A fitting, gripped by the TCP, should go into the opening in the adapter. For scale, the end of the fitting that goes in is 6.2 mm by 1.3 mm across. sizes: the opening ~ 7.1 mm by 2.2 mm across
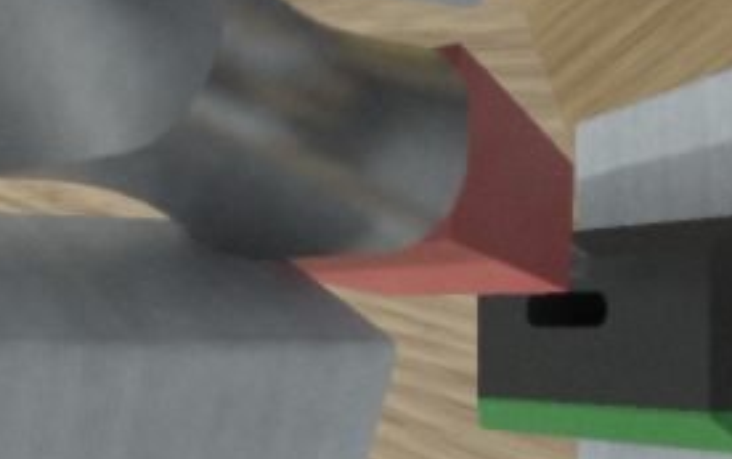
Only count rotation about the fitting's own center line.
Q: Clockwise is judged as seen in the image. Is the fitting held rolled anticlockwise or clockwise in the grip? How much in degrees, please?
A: 24° anticlockwise
